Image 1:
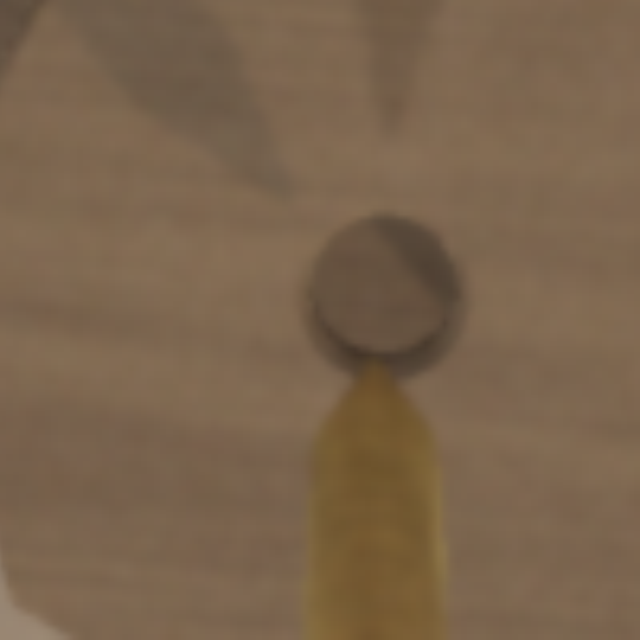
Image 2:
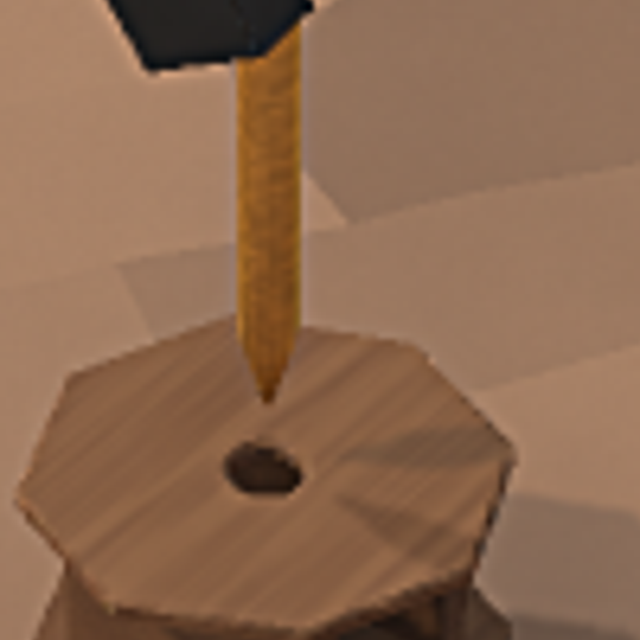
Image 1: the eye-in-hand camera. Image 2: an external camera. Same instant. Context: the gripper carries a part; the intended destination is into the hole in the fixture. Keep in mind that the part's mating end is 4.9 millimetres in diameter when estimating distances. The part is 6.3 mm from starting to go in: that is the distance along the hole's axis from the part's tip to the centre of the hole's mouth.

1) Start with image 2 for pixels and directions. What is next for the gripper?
It's lined up and straight, so push it straight in.
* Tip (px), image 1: (374, 370)
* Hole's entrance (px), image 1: (384, 294)
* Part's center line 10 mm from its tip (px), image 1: (374, 496)
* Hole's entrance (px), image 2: (267, 468)
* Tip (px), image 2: (267, 403)
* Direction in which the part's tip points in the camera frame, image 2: [-0.01, 0.78, 0.63]
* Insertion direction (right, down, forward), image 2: [-0.01, 0.78, 0.63]
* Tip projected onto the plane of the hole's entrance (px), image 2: (267, 464)
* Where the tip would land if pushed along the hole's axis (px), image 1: (374, 299)
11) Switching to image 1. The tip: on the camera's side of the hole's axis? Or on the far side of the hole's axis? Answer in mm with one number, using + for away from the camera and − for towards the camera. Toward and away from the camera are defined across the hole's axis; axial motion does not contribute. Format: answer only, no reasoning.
0.2
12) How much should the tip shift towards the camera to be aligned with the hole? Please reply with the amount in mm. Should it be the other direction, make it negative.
0.2
